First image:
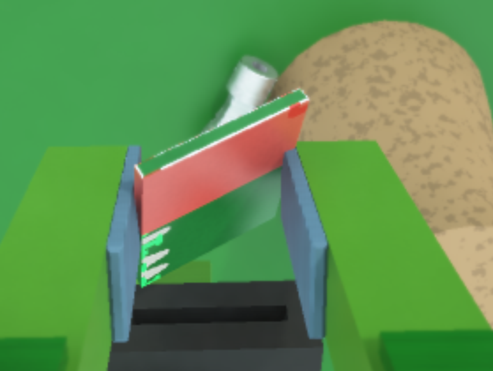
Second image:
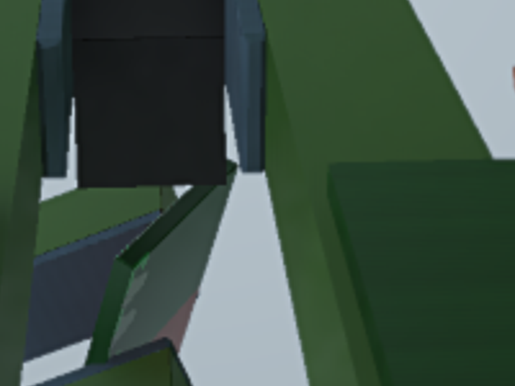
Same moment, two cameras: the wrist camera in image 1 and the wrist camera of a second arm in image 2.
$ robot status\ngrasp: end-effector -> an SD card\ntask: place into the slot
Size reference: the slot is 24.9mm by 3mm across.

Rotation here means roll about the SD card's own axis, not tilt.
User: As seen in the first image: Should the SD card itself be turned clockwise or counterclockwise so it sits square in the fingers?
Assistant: clockwise

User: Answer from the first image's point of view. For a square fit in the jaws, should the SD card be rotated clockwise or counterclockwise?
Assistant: clockwise

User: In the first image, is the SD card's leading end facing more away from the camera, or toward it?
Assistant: away

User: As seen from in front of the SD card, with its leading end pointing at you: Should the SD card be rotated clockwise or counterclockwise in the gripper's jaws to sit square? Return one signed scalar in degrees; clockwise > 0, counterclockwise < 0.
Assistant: -30
